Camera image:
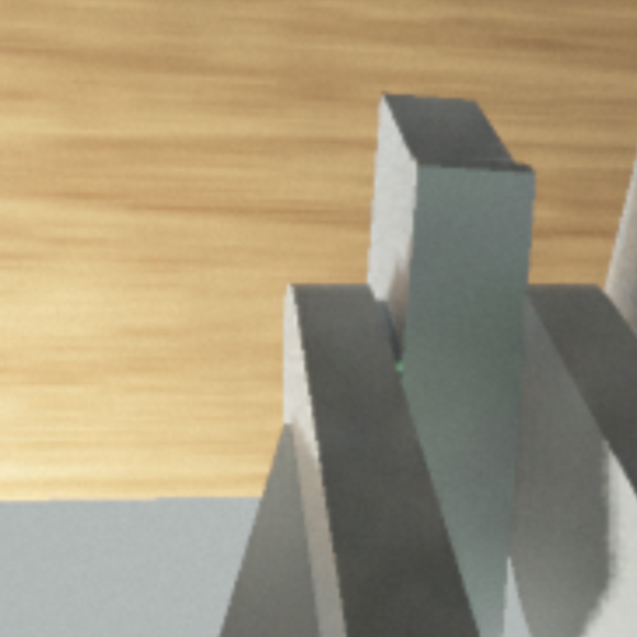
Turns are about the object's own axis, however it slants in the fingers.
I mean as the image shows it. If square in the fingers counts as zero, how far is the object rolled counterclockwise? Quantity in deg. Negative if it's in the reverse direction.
-4
